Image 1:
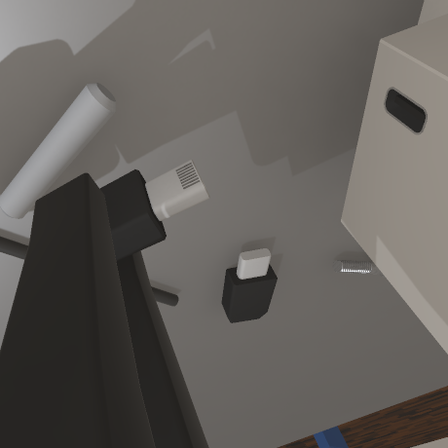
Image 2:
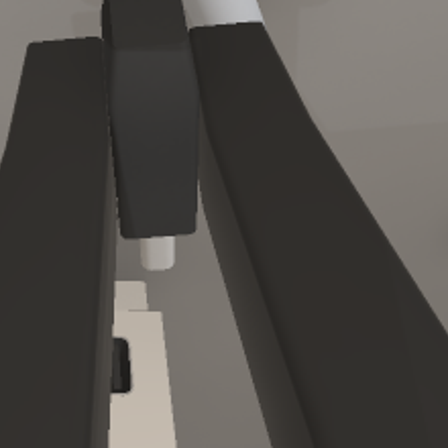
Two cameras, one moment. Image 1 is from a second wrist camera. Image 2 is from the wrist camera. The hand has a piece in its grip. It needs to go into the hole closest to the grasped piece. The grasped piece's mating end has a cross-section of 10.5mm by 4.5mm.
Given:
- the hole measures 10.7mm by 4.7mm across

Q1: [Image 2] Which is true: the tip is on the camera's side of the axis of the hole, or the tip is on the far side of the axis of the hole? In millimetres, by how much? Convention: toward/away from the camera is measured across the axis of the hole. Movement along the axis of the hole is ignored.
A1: 0.0 mm
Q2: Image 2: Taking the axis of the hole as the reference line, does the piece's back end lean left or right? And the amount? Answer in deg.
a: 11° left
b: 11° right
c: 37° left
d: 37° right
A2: a
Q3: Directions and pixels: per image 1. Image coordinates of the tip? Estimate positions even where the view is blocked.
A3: (201, 177)
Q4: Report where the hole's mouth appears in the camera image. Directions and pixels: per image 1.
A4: (404, 110)
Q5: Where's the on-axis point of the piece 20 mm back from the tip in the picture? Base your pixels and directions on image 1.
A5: (117, 219)
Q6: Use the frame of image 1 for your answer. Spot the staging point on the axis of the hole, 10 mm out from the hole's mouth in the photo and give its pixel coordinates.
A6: (345, 130)
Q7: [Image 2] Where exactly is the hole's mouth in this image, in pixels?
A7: (116, 364)
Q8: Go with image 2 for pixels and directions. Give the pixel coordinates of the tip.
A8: (155, 239)
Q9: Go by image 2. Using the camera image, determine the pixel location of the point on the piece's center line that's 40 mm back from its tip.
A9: (145, 9)
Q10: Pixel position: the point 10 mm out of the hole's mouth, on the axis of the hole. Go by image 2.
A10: (125, 336)
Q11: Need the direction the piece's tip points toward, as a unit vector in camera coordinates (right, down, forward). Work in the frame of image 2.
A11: [0.09, 0.66, 0.75]
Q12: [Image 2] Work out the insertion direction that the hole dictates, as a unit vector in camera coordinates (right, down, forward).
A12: [-0.12, 0.65, 0.75]
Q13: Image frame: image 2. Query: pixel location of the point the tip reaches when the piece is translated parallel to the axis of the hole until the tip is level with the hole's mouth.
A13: (116, 364)
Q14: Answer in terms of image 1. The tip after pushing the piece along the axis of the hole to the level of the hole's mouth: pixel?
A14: (404, 110)
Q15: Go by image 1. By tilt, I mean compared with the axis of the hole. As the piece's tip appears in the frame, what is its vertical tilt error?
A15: Tip tilted up
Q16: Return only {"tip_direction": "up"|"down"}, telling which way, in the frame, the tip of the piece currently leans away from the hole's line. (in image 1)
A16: {"tip_direction": "up"}
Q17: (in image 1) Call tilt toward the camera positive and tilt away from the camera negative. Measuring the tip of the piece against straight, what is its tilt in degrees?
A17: +8°
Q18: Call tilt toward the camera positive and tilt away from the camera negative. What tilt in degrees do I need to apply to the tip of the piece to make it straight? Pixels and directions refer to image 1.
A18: -8°
